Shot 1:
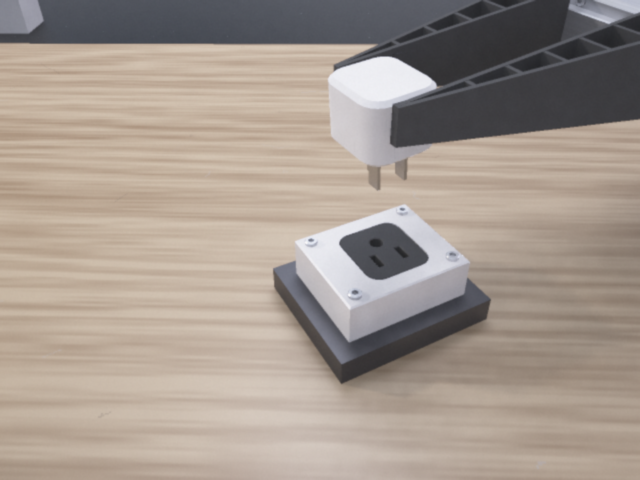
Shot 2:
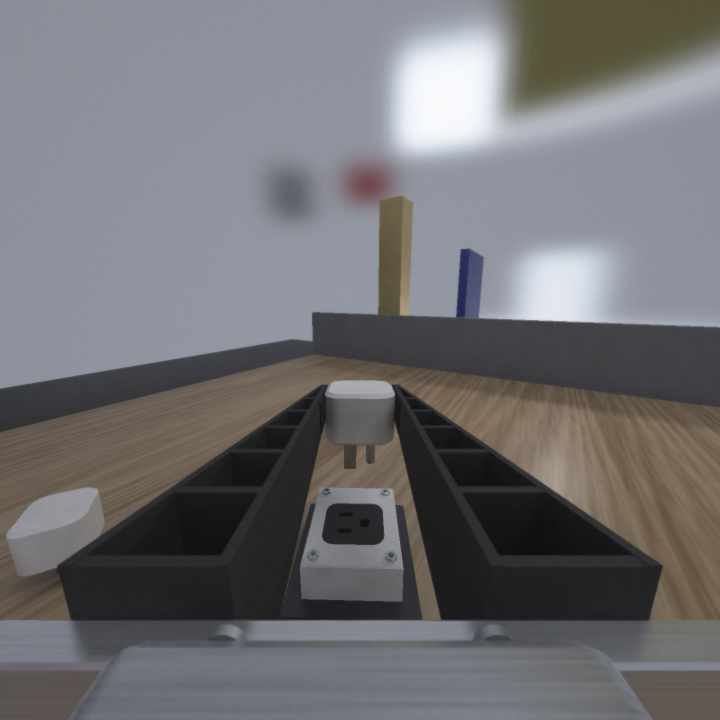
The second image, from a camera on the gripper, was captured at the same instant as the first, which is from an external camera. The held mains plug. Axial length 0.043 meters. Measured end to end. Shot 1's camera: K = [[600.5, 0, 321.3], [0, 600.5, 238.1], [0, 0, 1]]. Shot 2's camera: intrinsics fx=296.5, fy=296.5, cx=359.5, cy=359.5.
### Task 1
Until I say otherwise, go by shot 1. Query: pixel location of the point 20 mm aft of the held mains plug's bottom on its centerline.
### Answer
(380, 133)
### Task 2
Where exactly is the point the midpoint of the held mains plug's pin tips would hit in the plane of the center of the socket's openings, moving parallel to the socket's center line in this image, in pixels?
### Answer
(376, 246)
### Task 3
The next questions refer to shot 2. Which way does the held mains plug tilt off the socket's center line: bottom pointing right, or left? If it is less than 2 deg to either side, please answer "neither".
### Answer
neither
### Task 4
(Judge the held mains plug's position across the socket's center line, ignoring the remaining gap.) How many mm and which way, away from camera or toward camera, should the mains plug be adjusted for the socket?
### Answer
1 mm toward the camera.
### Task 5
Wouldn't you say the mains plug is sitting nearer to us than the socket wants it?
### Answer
No
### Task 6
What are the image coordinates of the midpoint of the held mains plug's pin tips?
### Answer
(359, 462)
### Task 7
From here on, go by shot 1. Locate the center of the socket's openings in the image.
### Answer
(383, 249)
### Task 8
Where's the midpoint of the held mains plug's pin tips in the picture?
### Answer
(380, 176)
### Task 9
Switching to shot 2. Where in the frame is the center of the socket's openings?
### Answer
(353, 522)
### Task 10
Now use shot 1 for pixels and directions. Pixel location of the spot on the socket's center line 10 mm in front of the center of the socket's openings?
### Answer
(384, 231)
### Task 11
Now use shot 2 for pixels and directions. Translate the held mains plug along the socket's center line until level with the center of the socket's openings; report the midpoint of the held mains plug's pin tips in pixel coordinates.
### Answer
(359, 520)
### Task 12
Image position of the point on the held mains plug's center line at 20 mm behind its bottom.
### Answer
(359, 427)
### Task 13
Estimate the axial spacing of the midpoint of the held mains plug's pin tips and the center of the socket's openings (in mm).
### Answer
37
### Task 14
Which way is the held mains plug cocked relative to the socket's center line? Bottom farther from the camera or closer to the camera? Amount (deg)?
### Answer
3 deg closer
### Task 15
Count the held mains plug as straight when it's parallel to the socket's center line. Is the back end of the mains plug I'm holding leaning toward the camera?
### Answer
No.
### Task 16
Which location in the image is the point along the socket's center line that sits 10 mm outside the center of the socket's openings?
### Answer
(353, 506)
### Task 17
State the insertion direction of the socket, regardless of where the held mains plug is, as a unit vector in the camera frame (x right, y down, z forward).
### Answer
[0.00, 0.98, 0.21]
